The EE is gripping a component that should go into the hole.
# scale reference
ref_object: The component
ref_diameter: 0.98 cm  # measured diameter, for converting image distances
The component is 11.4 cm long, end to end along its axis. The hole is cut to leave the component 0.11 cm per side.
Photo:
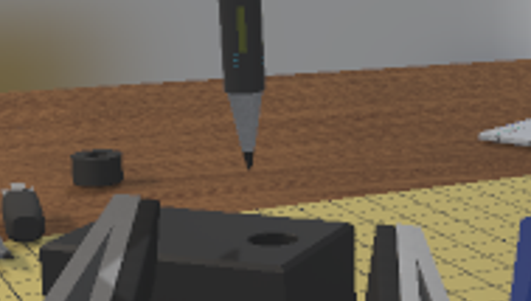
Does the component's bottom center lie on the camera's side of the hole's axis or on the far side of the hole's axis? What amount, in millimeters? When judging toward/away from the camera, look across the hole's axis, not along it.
Can't tell exactly from this view: probably between 1 mm to the camera's side and 11 mm to the far side. I'd look again from closer, or from another side.
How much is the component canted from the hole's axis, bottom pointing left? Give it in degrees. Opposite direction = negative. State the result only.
-0.9
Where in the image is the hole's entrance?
[273, 238]
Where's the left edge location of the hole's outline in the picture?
[248, 239]
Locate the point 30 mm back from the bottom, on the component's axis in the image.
[242, 45]
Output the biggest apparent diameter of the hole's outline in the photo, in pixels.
51 px
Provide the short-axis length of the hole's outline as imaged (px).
13 px
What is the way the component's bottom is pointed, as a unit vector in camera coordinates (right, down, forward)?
[0.03, 0.94, 0.33]
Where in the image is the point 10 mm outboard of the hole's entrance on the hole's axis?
[271, 198]
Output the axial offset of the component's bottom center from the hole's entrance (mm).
16 mm
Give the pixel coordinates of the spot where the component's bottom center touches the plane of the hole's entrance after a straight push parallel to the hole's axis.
[251, 235]
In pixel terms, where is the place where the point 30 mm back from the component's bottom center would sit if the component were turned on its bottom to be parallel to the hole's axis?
[244, 43]
